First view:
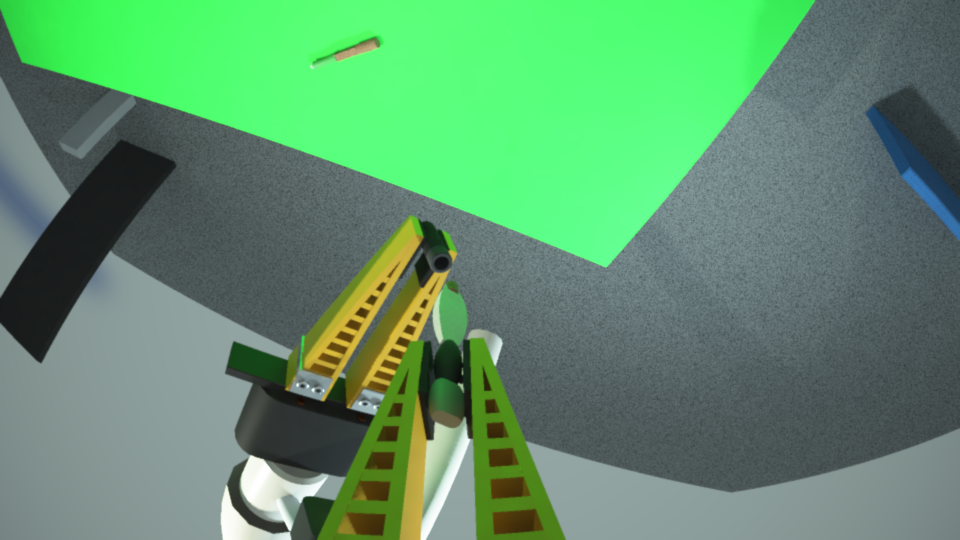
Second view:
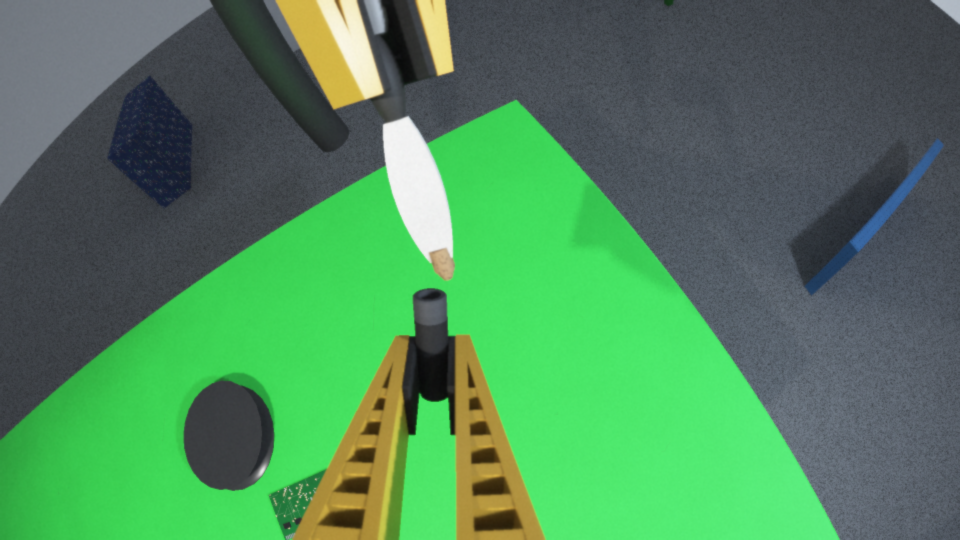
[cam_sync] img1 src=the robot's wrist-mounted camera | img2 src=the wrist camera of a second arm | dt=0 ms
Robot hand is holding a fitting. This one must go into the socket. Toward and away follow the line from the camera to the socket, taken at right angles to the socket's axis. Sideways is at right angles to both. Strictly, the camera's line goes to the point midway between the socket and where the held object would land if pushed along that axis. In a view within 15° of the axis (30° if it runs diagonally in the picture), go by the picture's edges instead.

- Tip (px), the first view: [451, 283]
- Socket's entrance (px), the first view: [441, 263]
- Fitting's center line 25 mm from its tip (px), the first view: [450, 319]
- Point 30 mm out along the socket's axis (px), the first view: [463, 307]
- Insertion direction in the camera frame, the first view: [-0.29, -0.46, 0.84]
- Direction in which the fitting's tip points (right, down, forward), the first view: [-0.02, -0.42, 0.91]
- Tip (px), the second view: [448, 278]
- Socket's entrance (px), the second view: [429, 294]
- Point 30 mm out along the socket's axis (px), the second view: [424, 175]
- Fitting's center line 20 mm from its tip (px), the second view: [422, 201]
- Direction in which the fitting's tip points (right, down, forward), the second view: [0.26, 0.86, 0.44]
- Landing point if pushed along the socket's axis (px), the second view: [448, 300]
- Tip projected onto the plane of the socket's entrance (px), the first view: [447, 275]

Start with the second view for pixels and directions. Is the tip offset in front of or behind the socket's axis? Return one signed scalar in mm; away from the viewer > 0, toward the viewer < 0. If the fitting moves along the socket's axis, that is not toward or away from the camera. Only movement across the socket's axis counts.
-4

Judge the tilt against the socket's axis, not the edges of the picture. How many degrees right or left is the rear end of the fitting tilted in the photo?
15.2° left.

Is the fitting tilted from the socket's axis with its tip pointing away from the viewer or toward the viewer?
Away

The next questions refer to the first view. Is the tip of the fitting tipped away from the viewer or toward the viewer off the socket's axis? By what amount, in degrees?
9.3° away

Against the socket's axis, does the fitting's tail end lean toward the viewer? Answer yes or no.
Yes
